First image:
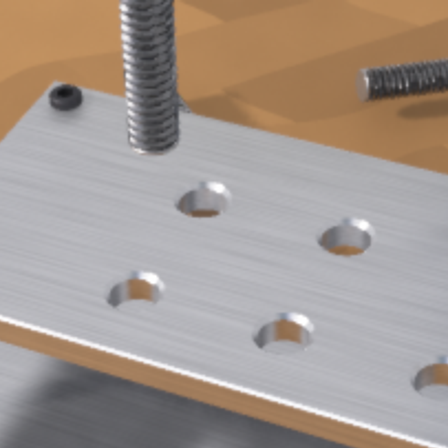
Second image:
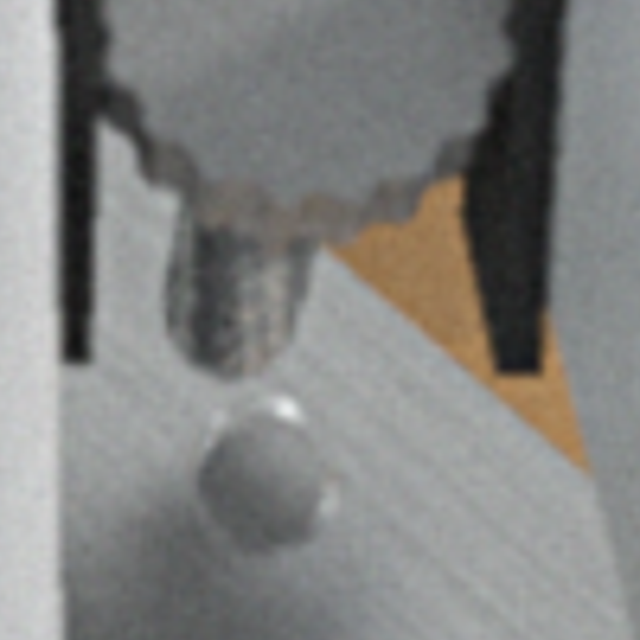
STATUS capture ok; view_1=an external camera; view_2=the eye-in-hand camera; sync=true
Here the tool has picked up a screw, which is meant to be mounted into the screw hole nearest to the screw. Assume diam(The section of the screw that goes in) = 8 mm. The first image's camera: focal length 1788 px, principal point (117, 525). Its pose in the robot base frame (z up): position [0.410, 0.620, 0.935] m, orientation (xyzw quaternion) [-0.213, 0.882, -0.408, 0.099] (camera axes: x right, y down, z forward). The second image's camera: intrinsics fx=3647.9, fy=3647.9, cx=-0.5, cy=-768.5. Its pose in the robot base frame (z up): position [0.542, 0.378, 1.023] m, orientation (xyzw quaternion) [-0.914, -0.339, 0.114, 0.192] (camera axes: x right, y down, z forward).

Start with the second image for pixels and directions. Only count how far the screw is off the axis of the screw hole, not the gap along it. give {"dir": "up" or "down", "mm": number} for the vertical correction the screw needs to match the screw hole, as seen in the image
{"dir": "down", "mm": 3}
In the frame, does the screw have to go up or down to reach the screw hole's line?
It has to go down in the frame.
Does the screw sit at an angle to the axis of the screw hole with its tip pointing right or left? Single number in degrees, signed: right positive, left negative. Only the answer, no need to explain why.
0
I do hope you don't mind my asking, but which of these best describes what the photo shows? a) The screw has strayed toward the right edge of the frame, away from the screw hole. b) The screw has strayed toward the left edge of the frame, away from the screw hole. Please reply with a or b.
b
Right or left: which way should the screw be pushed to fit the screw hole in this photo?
It should be pushed to the right.
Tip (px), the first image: (154, 142)
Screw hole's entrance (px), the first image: (134, 291)
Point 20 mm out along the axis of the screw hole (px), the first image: (127, 191)
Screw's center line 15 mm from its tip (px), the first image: (149, 55)
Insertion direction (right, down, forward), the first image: [0.06, 0.68, 0.73]
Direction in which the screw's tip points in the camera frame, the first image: [0.06, 0.68, 0.73]
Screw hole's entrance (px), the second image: (263, 475)
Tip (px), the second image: (228, 314)
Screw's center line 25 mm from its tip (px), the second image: (258, 188)
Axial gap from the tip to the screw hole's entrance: 30 mm
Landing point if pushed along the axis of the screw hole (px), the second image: (199, 435)
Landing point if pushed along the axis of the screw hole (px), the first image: (162, 295)
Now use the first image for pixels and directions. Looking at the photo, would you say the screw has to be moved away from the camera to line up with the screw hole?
Yes
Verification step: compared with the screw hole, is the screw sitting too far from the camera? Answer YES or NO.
NO
